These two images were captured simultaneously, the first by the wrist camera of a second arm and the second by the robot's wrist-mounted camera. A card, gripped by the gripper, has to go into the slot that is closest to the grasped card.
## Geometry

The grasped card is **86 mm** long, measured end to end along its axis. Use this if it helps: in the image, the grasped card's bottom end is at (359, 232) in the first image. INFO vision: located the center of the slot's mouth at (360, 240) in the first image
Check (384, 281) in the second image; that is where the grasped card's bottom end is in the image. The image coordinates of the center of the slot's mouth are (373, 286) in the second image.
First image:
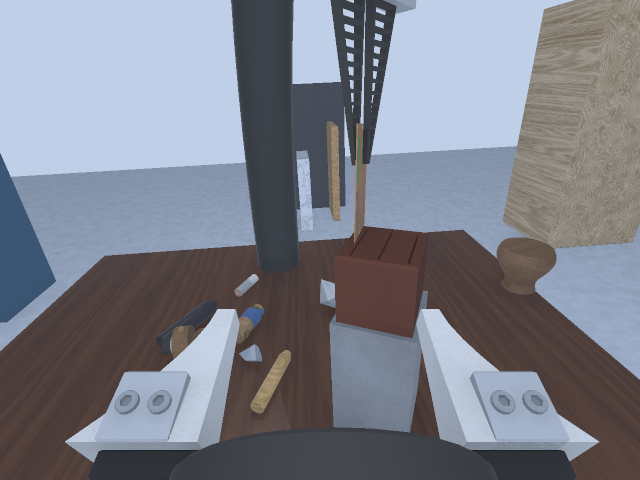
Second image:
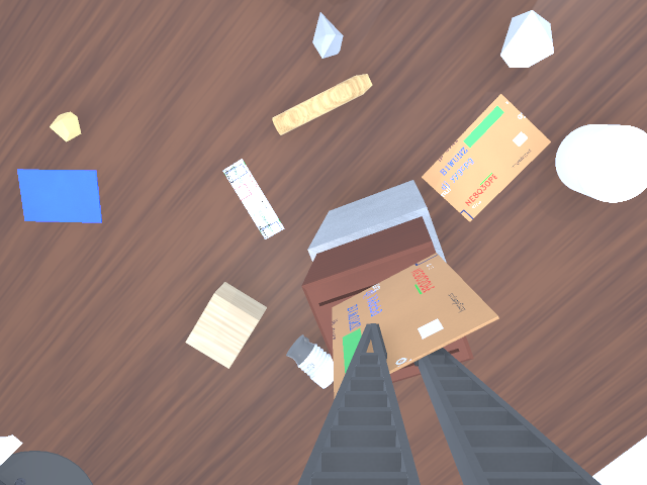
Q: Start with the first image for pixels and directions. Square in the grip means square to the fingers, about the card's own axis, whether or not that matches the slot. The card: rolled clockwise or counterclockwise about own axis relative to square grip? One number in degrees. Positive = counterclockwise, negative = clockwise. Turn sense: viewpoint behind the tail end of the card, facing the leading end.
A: +29

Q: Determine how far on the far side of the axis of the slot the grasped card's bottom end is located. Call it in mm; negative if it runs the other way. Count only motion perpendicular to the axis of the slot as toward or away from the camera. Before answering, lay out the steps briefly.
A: The first image: leading end at (359, 232), slot at (360, 240)
The second image: leading end at (384, 281), slot at (373, 286)
Let g be the gap along the axis, d the offset away from the first image's camera, and s the offset to the right in the first image
s ≈ -0.5 mm
In the first image it looks 6.7 mm out along the axis: 0.91 g + 0.43 d = 6.7
In the second image it looks 4.8 mm across the axis (right is positive): 0.78 d + 0.63 s = 4.8
Solving: g = 4.3 mm, d = 6.6 mm
Answer: +6.6

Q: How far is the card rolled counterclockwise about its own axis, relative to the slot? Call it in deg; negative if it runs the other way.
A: +7

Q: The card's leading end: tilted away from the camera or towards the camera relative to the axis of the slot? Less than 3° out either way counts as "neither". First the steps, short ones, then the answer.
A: If it were straight, the card would be seen about 66° from end-on
It's seen about 73° from end-on
Its tail end leans 73 - 66 = 7° away from the camera, so its leading end points towards the camera
Answer: Towards

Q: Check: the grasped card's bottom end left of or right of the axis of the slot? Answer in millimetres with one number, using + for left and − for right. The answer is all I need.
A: +0.5
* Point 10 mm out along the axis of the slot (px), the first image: (360, 229)
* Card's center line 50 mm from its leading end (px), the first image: (361, 171)
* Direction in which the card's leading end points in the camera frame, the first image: [0.01, 0.95, 0.32]
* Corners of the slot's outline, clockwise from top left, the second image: (319, 302), (427, 266), (428, 270), (321, 306)
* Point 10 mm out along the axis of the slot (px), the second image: (372, 293)
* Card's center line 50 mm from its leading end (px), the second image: (398, 318)
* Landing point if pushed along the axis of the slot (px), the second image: (383, 278)
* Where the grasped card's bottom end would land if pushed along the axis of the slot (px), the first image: (359, 237)

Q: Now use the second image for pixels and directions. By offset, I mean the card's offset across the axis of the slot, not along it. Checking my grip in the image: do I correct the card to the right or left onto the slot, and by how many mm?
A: Left, 4.9 mm
